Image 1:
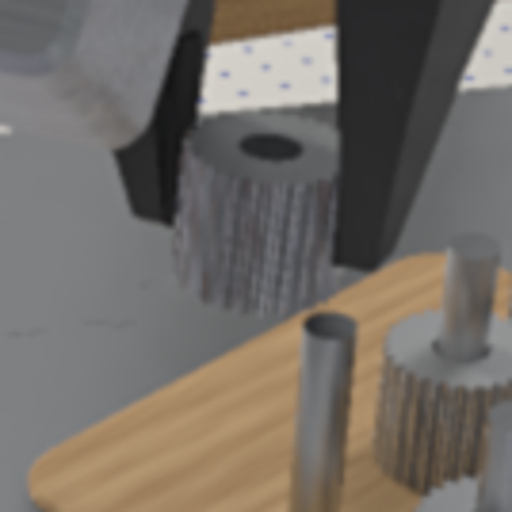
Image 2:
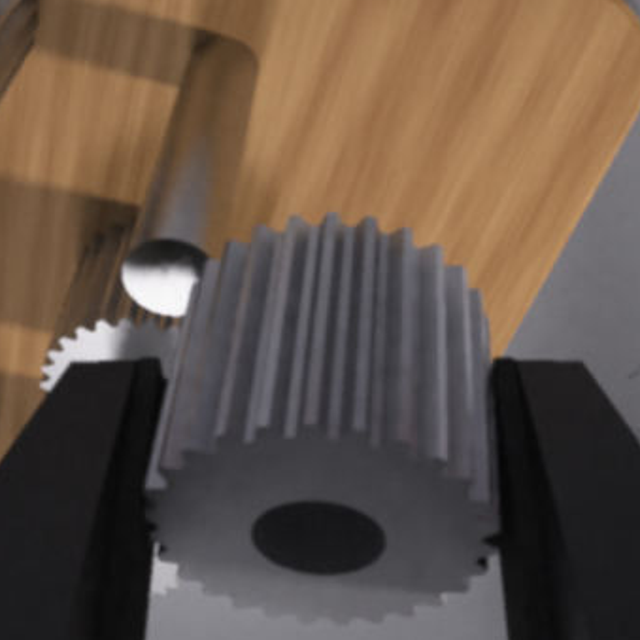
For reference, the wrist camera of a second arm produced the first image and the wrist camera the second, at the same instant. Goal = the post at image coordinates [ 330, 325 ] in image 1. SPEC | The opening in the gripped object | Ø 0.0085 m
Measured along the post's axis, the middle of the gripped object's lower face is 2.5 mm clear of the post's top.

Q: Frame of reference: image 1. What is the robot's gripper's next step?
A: Swing the gripped object's back end 3° left, pivoting on its leading end. Move the gripped object 10.4 mm right and 7.5 mm to the near side. Then guide it straight on.

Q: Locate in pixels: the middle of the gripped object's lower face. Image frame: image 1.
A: (255, 275)

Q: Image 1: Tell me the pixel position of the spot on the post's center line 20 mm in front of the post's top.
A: (342, 186)

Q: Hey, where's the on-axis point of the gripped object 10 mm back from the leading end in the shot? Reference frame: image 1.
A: (263, 206)

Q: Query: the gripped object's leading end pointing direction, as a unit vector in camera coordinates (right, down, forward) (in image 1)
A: [-0.07, 0.75, 0.65]

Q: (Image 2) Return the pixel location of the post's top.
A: (170, 277)

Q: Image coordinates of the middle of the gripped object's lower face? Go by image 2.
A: (336, 332)

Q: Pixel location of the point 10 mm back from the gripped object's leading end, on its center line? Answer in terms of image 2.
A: (327, 437)

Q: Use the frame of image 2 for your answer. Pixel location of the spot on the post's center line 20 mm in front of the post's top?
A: (124, 486)

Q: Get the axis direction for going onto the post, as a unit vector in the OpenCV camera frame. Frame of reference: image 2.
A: [0.03, -0.74, 0.68]

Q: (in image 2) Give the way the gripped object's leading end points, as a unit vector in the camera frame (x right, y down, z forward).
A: [0.07, -0.77, 0.64]

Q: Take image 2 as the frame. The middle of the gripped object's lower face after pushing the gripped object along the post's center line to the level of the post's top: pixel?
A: (337, 310)

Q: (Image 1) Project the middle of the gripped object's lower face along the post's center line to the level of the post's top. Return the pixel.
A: (254, 292)

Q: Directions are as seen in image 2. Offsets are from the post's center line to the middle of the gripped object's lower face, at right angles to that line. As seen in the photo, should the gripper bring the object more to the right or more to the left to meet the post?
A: It should bring it more to the left.

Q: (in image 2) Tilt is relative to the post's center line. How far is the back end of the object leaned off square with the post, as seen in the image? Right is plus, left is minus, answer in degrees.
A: -2°

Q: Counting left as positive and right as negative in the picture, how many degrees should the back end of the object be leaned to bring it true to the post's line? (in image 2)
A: -2°
